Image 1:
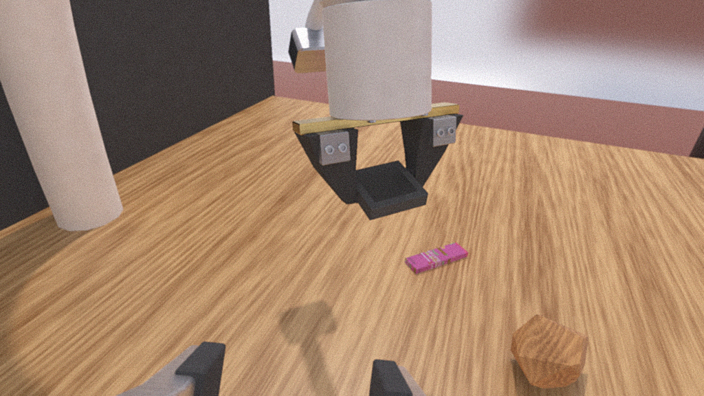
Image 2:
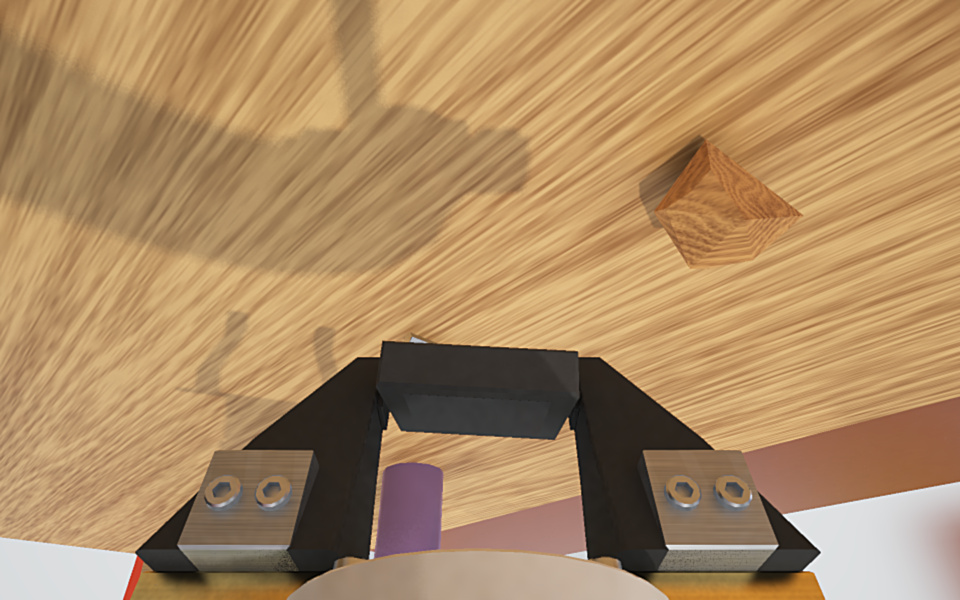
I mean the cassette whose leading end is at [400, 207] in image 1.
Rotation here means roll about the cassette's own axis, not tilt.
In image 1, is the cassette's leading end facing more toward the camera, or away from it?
toward

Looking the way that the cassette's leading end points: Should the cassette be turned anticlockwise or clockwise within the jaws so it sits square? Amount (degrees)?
3° anticlockwise
